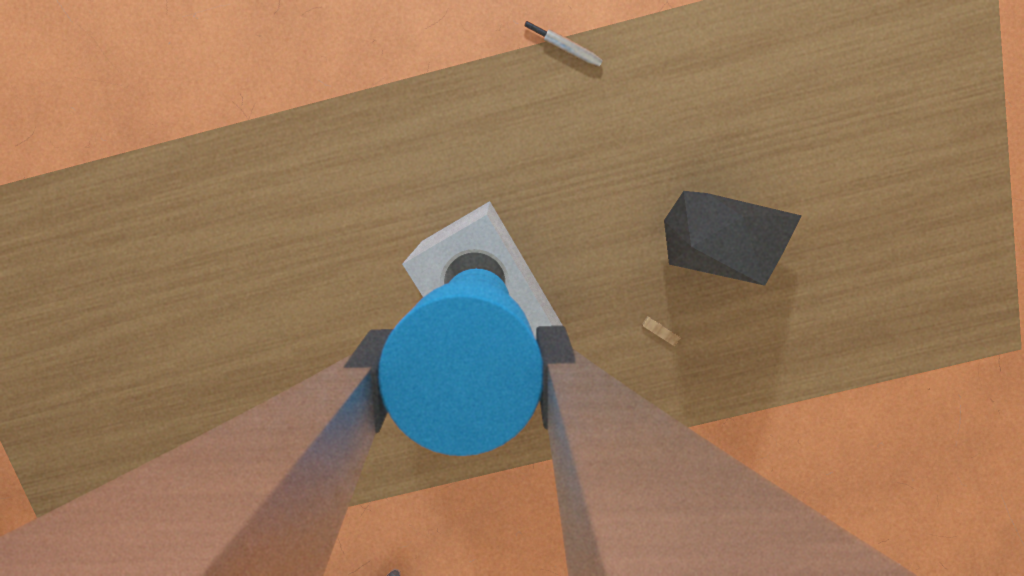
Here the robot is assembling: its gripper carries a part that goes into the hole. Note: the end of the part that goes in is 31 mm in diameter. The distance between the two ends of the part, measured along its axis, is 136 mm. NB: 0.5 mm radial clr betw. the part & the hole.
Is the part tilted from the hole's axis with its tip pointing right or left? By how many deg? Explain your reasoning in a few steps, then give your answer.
Tip at [476, 302]
50 mm back along its center line: [473, 319]
If it were straight, that would be at [470, 336]
The difference has a component of 2.4 px right
At about 2.67 px/mm, that's 2.4 / 2.67 = 0.9 mm
Its back end leans asin(0.9 / 50) = 1° that way, so its tip points left
Final answer: 1° left

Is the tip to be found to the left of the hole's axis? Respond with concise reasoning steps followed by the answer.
Tip at [476, 302], hole at [474, 283]
Gap along the axis ≈ 35.4 mm
Pushed straight in, it lands at [479, 285]
Its miss has a component of 4.8 px right
Scale that way ≈ 1.94 px/mm
Offset = 4.8 / 1.94 = 2.5 mm
Final answer: No

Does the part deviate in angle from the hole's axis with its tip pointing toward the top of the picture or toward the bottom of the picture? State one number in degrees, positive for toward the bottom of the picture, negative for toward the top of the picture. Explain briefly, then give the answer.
Tip at [476, 302]
50 mm back along its center line: [473, 319]
If it were straight, that would be at [470, 336]
The difference has a component of 16.3 px toward the top of the picture
At about 2.56 px/mm, that's 16.3 / 2.56 = 6.4 mm
Its back end leans asin(6.4 / 50) = 7° that way, so its tip points toward the bottom of the picture
Final answer: 7
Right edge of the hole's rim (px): [505, 283]
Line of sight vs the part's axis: 7°
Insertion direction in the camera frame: [-0.01, -0.22, 0.98]
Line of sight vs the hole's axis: 13°
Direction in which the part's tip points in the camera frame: [-0.03, -0.09, 1.00]
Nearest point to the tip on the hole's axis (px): [471, 300]
